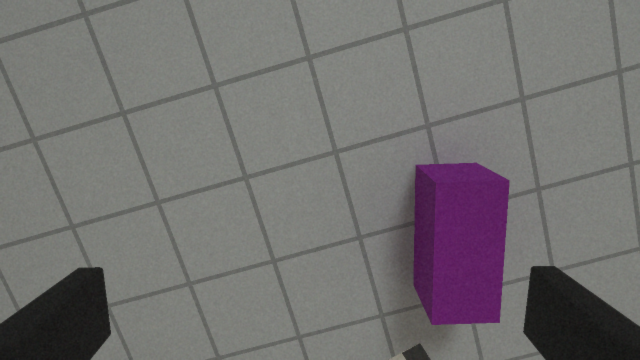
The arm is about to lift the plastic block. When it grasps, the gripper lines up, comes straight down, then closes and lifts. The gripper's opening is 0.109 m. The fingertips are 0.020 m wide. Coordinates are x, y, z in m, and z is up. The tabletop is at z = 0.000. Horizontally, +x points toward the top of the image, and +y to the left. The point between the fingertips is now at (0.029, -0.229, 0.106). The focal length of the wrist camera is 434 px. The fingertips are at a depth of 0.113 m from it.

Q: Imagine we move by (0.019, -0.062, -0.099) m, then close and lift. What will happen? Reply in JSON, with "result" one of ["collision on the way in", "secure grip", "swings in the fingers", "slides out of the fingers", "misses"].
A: {"result": "secure grip"}

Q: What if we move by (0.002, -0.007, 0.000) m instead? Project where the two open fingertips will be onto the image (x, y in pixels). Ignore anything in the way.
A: (134, 294) and (555, 293)

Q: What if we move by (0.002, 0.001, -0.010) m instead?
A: (120, 278) and (507, 277)

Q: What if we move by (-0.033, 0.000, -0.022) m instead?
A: (150, 358) and (483, 357)

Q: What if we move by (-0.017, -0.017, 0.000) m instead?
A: (176, 359) and (581, 357)
